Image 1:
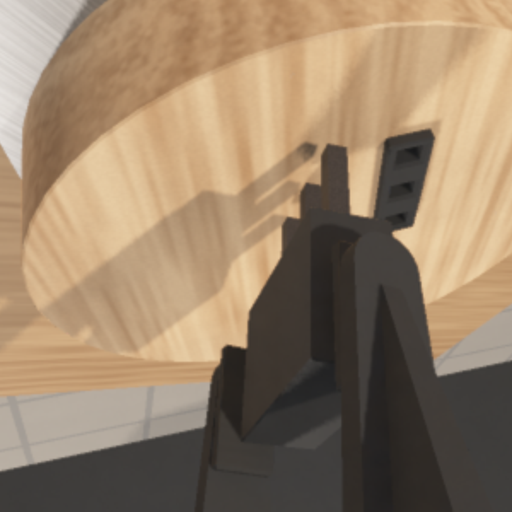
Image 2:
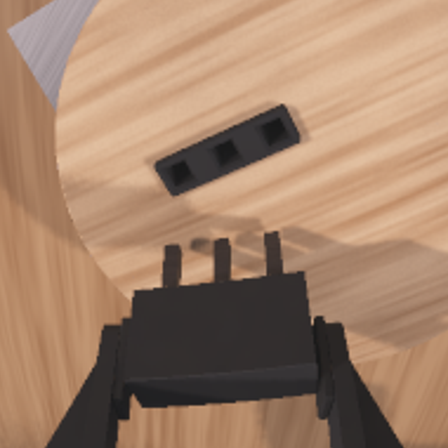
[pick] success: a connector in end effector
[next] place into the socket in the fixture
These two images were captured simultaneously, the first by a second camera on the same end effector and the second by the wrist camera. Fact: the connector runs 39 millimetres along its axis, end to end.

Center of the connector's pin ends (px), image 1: (312, 189)
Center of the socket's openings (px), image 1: (403, 191)
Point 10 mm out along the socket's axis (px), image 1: (421, 233)
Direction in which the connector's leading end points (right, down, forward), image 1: [0.01, -0.74, 0.67]
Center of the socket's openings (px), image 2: (225, 154)
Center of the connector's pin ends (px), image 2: (222, 243)
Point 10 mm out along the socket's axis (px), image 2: (221, 174)
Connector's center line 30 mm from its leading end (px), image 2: (223, 350)
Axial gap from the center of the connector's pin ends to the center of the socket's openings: 1 mm
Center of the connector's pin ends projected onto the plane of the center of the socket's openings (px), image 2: (222, 240)
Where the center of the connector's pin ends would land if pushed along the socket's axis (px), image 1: (310, 183)
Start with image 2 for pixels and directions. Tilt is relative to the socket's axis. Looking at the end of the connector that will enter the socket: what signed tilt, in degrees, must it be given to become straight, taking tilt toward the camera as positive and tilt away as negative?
-14°
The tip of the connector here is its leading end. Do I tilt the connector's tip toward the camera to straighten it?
No.
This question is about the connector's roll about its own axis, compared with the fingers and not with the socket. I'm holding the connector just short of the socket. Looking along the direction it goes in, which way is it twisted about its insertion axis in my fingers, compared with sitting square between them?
Counterclockwise
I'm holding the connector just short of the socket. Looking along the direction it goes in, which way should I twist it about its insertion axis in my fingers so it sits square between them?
Clockwise
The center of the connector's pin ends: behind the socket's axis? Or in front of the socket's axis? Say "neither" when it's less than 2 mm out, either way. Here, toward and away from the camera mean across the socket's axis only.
Behind
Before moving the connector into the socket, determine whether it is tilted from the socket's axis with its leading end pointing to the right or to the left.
Left
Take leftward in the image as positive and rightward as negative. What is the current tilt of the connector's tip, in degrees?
7°
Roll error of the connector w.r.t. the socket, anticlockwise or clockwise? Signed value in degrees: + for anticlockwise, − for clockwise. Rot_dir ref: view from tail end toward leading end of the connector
-18
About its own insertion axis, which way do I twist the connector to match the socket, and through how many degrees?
Counterclockwise, through 18 degrees.
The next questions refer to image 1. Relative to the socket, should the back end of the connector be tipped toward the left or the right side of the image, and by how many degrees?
Toward the right side, 14 degrees
